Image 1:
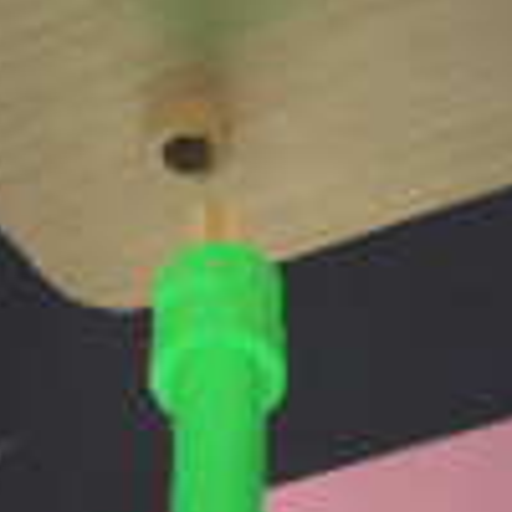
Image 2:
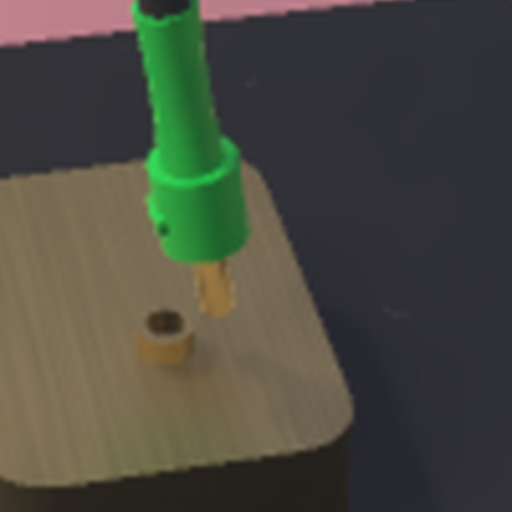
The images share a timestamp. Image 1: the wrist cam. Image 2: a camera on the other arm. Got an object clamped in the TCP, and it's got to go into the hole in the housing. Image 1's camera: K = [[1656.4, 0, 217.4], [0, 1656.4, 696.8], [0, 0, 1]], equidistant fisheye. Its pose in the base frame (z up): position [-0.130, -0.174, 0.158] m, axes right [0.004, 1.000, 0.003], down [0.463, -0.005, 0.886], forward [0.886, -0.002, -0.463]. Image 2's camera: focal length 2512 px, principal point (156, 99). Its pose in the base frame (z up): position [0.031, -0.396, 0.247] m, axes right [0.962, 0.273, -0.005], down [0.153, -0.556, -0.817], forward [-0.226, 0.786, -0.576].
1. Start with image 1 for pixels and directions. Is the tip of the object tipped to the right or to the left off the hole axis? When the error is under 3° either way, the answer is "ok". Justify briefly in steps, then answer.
Tip at (218, 215)
30 mm back along its center line: (218, 458)
If it were straight, that would be at (219, 496)
The difference has a component of 1.8 px to the left
At about 13.24 px/mm, that's 1.8 / 13.24 = 0.1 mm
Its tail end leans asin(0.1 / 30) = 0° that way
Answer: ok

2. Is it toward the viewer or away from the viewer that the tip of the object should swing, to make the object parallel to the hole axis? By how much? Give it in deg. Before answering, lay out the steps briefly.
Tip at (218, 215)
30 mm back along its center line: (218, 458)
If it were straight, that would be at (219, 496)
The difference has a component of 34.1 px toward the viewer
At about 7.61 px/mm, that's 34.1 / 7.61 = 4.5 mm
Its tail end leans asin(4.5 / 30) = 9° that way, so its tip points away from the viewer
Answer: 9° toward

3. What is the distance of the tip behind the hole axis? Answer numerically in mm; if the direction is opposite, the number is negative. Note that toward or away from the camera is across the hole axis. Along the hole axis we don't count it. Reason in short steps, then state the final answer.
Image 1: tip at (218, 215), hole at (188, 154)
Image 2: tip at (217, 306), hole at (165, 323)
Let g be the gap along the axis, d the offset away from image 1's camera, and s the offset to the right in image 1
s ≈ 2.6 mm
In image 1 it looks 5.4 mm out along the axis: 0.69 g + 0.72 d - 0.01 s = 5.4
In image 2 it looks 1.9 mm out along the axis: 0.76 g - 0.18 d + 0.62 s = 1.9
Solving: g = 1.8 mm, d = 5.8 mm
Answer: 5.8
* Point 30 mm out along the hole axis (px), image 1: (185, 433)
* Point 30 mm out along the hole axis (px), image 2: (164, 117)
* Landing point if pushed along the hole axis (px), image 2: (217, 318)
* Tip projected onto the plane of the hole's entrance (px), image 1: (217, 201)
